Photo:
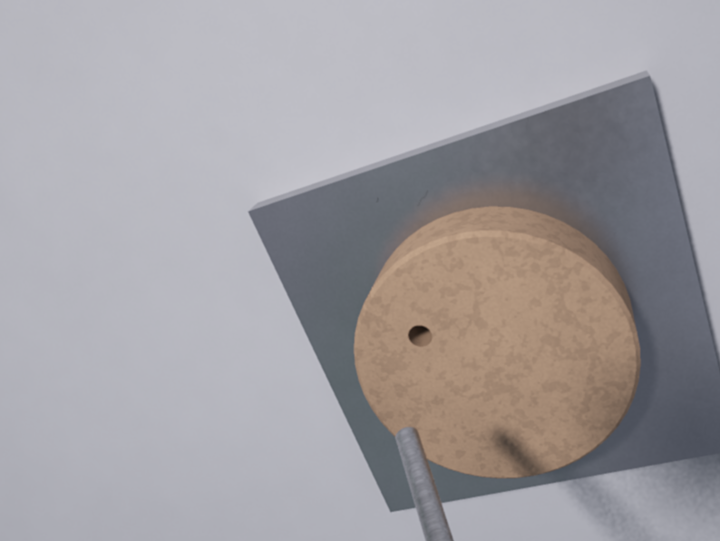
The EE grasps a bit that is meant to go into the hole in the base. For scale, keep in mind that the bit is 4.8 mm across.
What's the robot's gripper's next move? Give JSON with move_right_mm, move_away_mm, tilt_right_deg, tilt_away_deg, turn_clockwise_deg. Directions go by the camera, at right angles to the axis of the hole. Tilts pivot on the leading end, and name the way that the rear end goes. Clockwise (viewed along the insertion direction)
{"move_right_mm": -3.8, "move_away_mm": 2.2, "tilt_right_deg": -25, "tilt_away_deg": -4, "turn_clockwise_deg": 0}
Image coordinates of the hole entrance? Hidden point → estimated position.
[420, 336]
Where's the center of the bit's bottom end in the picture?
[406, 433]
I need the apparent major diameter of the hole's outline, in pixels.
24
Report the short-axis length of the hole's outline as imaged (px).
21
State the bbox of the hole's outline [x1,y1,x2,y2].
[408, 325, 432, 346]
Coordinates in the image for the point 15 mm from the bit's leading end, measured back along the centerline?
[424, 490]
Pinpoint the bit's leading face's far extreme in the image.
[403, 440]
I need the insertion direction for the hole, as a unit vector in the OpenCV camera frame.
[0.17, -0.45, 0.88]
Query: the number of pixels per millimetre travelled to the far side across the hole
3.4
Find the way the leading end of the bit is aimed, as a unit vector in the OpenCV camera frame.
[-0.23, -0.59, 0.77]
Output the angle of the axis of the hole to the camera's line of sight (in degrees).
29.9
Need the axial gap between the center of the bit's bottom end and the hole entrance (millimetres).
43.7
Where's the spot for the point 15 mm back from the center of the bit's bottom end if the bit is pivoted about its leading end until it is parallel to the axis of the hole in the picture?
[392, 480]
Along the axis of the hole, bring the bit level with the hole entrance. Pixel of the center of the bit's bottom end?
[436, 333]
